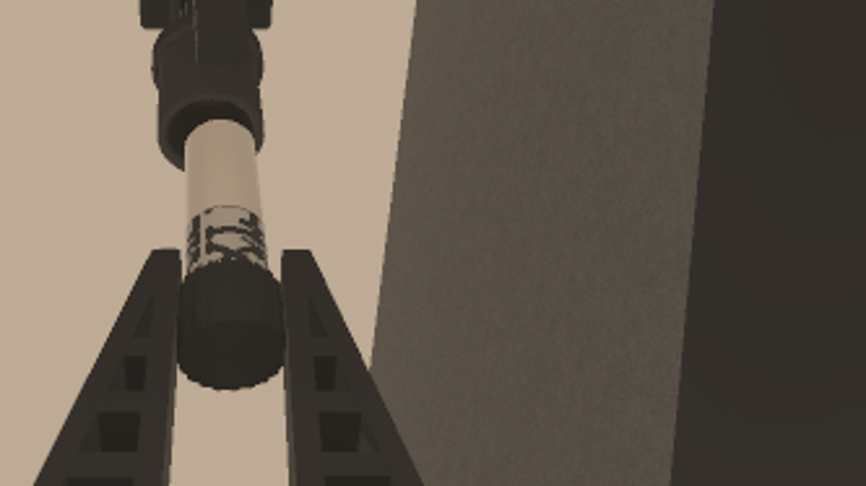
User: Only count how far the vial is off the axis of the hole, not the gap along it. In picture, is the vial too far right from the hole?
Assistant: Yes
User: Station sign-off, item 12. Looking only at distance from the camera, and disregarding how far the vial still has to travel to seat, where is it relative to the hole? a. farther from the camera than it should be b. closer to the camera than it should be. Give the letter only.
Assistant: b
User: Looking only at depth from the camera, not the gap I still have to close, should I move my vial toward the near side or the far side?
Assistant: Toward the far side.
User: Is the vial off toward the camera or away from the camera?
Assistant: toward the camera
